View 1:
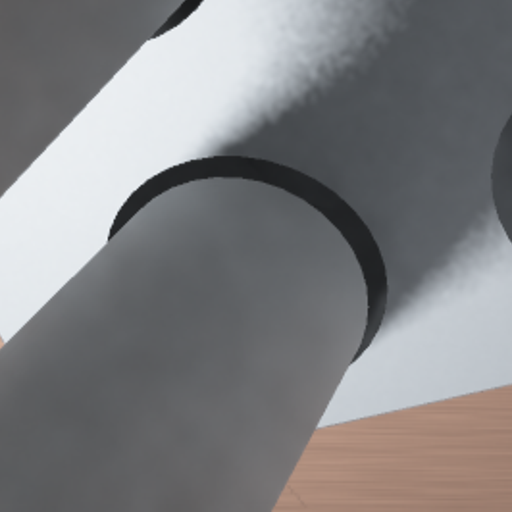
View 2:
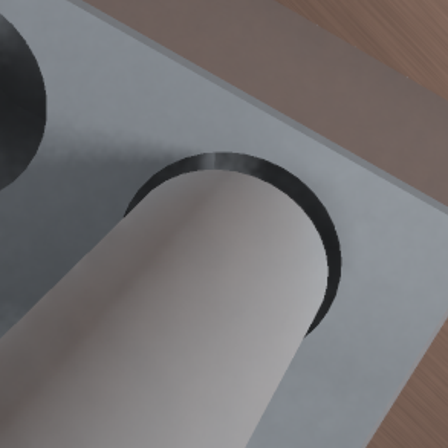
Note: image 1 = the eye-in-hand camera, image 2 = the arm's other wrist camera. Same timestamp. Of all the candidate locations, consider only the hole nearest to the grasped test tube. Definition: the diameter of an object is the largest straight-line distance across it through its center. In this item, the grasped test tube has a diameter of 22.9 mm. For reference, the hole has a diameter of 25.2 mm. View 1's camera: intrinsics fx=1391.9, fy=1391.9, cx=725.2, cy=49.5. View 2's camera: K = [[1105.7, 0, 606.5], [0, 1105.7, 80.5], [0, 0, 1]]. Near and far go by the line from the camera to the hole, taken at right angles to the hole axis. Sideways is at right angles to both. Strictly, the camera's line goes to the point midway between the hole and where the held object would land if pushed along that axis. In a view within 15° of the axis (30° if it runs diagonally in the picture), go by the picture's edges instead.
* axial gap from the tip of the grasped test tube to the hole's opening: 1 mm
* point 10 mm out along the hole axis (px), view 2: [200, 294]
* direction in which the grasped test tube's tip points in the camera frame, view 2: [0.02, -0.31, 0.95]
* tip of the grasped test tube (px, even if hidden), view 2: [229, 260]
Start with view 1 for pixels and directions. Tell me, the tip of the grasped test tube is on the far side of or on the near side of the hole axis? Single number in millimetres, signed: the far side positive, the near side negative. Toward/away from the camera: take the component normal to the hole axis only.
0
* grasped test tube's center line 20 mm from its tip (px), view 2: [155, 357]
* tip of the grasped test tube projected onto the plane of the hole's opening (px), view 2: [232, 256]
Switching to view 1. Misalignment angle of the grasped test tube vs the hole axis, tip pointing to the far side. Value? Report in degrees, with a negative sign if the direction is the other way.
4
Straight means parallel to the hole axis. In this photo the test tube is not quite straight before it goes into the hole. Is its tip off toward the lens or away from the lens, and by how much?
Away from the lens, 4°
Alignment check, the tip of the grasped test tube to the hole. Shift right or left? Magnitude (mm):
0 mm
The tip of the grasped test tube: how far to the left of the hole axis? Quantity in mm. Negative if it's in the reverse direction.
0
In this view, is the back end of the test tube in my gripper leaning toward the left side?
Yes
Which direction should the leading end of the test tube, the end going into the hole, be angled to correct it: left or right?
left
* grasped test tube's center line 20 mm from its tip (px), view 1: [151, 415]
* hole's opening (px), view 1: [247, 279]
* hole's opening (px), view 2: [230, 258]
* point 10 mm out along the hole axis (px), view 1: [211, 345]
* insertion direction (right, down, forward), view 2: [-0.02, -0.22, 0.97]
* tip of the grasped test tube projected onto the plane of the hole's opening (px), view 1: [248, 282]
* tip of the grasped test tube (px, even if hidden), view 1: [244, 290]
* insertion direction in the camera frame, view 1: [-0.01, -0.40, 0.92]
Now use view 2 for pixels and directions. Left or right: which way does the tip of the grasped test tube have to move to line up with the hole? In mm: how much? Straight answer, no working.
0 mm
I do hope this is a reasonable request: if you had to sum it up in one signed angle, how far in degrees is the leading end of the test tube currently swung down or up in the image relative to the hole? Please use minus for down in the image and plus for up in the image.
+5°
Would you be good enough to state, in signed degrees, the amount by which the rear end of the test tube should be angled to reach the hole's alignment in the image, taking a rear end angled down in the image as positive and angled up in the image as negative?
-5°
